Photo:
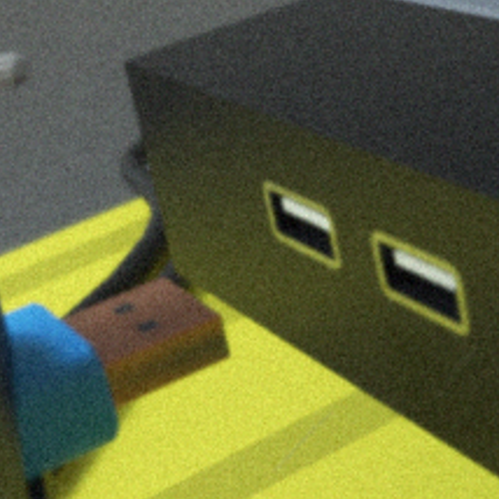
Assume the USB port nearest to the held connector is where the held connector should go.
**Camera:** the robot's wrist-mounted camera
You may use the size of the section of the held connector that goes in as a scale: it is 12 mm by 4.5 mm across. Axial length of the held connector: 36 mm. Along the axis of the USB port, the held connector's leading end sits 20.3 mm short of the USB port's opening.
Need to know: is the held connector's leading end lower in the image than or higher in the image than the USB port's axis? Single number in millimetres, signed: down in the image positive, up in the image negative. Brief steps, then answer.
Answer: Leading end at (197, 315), USB port at (418, 281)
Gap along the axis ≈ 20.3 mm
Pushed straight in, it lands at (383, 237)
Its miss has a component of 55.0 px up in the image
Scale that way ≈ 10.63 px/mm
Offset = 55.0 / 10.63 = 5.2 mm
So: -5.2

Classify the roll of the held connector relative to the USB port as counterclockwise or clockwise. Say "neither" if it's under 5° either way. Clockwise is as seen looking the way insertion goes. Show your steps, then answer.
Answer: Across its leading end, its midline runs from (191, 293) to (203, 337)
Matched to the USB port, that would run from (191, 293) to (203, 337)
So it's rolled about 0°
So: neither

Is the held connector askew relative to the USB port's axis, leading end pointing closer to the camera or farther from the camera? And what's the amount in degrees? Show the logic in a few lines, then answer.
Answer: If it were straight, the held connector would be seen about 71° from end-on
It's seen about 71° from end-on
Its rear end leans 71 - 71 = 0°
So: 0°

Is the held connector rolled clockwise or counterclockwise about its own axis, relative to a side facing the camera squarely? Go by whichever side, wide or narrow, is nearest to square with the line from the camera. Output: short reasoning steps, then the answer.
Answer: Across its leading end, its midline runs from (191, 293) to (203, 337)
Square to the camera, that would run from (187, 292) to (207, 338)
So it's rolled about 26° clockwise
So: clockwise

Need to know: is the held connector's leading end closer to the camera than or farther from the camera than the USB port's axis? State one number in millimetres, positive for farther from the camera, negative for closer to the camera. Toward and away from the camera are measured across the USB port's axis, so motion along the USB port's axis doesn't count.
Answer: 3.1

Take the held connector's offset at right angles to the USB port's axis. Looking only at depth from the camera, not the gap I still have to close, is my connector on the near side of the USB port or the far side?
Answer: It's on the far side.
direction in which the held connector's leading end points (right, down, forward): [0.87, -0.34, 0.36]
